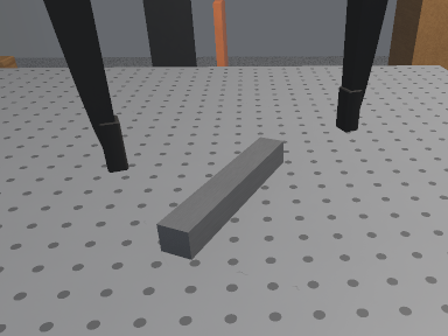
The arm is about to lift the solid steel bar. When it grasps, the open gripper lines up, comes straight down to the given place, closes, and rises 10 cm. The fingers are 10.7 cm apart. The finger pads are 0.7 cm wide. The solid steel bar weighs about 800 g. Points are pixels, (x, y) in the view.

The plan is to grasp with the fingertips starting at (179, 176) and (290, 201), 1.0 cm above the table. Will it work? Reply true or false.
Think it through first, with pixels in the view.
Way in: clear.
The fingers overlap it by 1.3 cm from their tips.
Width at the pads: 2.5 cm
Once gripped, the pads press on it head-on.
Weight: about 800 g
Center of mass: (232, 187), 0.0 cm horizontally from the middle of where it's gripped
The pads can hold that.
Answer: true
